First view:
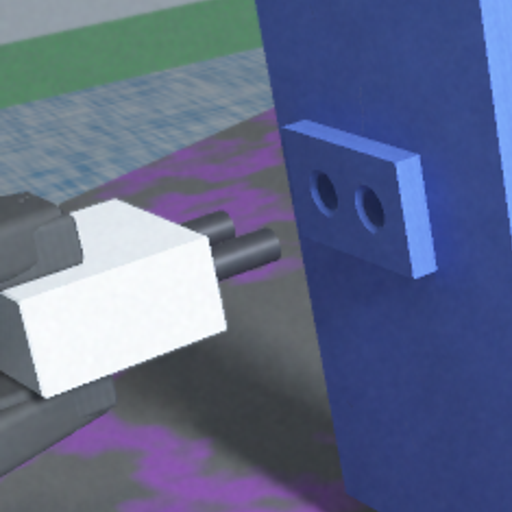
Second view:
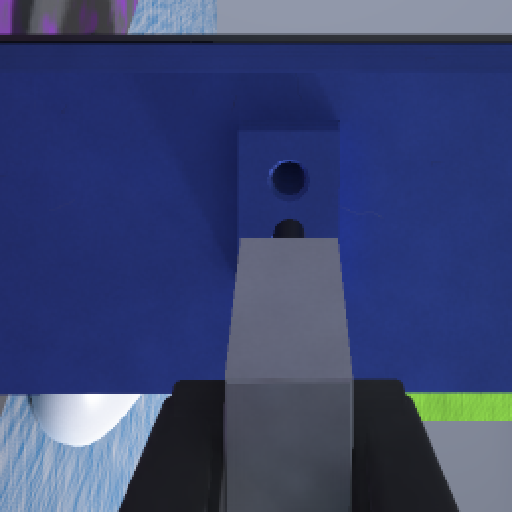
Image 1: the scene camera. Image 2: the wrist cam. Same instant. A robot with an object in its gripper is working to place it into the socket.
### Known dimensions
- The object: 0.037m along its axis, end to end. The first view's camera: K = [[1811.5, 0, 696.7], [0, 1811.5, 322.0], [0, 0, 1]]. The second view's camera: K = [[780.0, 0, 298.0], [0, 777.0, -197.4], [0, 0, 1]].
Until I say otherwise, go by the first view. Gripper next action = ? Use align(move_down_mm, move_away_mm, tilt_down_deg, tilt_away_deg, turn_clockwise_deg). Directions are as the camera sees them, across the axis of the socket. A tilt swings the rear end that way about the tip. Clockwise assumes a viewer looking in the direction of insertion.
align(0.1, 0.1, 0, 0, 0)

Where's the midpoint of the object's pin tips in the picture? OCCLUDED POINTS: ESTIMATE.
[248, 234]

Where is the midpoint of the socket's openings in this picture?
[346, 201]

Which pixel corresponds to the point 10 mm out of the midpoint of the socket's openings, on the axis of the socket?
[286, 222]

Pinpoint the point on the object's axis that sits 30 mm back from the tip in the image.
[44, 306]

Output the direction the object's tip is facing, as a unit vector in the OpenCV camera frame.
[0.72, -0.33, 0.61]

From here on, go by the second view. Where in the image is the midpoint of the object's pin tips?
[289, 273]

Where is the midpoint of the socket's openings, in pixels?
[288, 215]

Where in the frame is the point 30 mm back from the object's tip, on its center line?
[288, 440]

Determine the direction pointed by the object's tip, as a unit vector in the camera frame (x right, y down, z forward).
[-0.01, -0.02, 1.00]

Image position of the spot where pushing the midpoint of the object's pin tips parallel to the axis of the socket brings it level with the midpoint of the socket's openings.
[289, 215]

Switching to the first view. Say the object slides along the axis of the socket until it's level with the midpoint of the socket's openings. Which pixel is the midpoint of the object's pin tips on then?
[346, 200]
